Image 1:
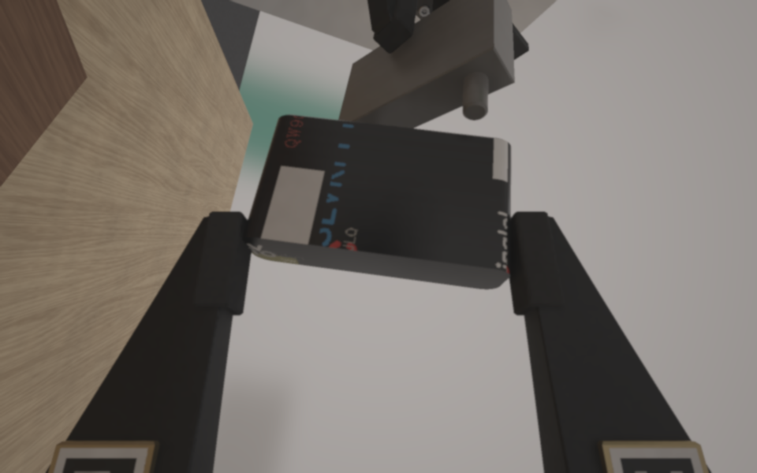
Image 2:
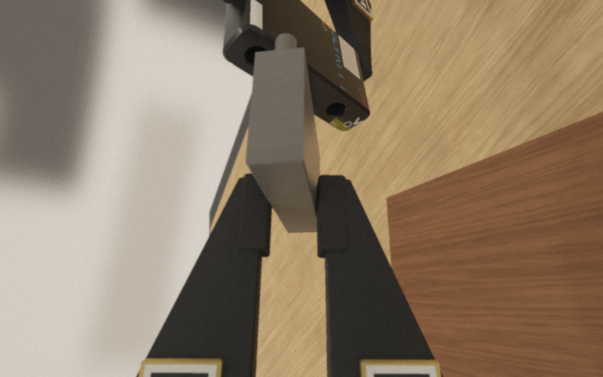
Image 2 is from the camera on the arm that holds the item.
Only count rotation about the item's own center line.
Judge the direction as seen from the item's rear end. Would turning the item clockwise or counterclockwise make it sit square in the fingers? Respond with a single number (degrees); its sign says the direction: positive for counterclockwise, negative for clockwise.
-8.8
